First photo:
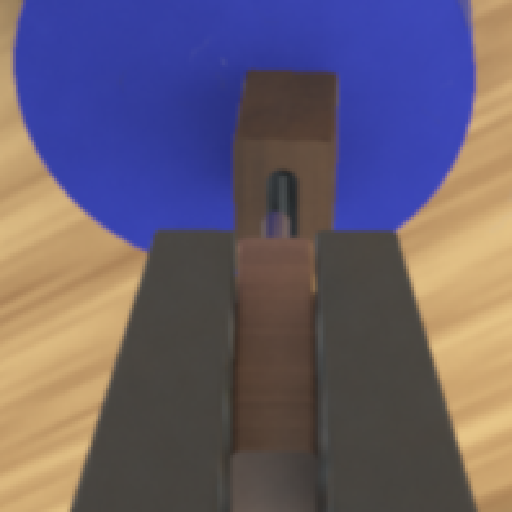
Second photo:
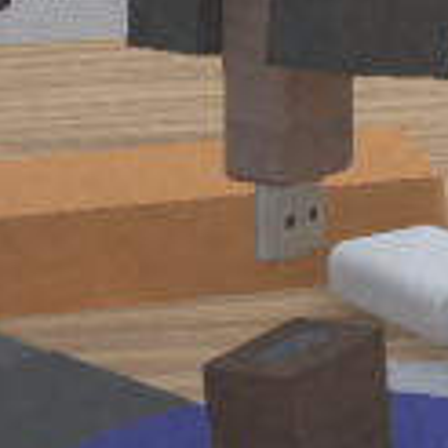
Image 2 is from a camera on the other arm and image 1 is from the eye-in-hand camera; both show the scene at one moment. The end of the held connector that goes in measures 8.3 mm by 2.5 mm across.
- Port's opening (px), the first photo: (282, 208)
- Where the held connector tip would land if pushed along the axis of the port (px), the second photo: (297, 344)
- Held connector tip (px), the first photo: (275, 249)
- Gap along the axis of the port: 0.8 cm
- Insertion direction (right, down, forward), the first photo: [0.06, -0.46, 0.89]
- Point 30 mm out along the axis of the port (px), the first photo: (259, 400)
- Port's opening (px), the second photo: (294, 346)
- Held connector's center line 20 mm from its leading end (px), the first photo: (275, 369)
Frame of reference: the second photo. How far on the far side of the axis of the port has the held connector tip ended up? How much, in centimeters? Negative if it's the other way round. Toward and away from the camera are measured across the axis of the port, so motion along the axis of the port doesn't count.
0.1
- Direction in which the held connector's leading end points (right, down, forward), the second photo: [-0.04, 0.93, 0.36]
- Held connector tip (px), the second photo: (289, 253)
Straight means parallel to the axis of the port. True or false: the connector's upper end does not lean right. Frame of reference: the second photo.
false
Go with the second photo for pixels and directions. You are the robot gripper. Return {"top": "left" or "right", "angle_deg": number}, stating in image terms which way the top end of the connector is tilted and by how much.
{"top": "right", "angle_deg": 5}
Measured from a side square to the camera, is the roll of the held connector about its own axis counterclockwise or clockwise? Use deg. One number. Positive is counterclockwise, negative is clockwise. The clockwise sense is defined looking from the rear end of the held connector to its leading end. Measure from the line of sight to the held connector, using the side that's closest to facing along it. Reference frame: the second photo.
-33
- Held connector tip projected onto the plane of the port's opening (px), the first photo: (281, 203)
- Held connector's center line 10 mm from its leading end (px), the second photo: (289, 138)
